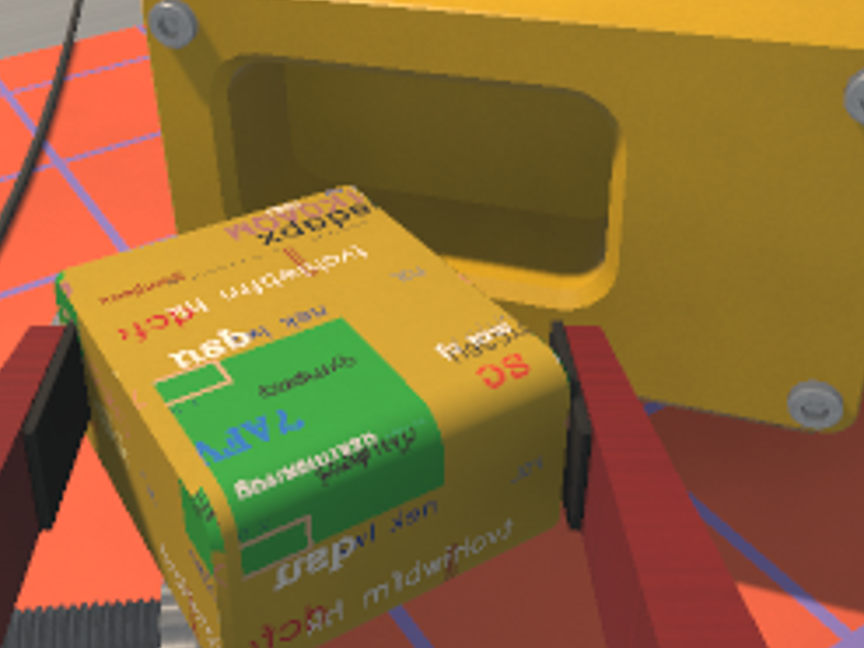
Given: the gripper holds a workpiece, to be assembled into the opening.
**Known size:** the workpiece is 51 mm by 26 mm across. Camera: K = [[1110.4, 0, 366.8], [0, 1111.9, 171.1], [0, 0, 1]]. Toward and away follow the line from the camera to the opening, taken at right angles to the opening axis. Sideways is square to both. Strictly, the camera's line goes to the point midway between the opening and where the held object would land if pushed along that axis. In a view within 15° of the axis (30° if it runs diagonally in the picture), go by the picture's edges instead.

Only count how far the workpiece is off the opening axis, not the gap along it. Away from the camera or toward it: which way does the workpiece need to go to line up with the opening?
toward
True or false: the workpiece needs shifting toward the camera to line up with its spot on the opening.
True
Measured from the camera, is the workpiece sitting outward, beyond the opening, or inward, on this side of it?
Outward
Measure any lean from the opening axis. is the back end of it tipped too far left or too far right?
left
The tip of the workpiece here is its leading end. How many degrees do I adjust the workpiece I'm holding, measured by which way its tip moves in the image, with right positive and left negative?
-36°
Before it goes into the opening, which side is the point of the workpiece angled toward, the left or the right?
It's angled toward the right.
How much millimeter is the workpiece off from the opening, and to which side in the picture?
15 mm to the right
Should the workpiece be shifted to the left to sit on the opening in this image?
Yes
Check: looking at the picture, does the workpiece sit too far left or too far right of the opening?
Too far right
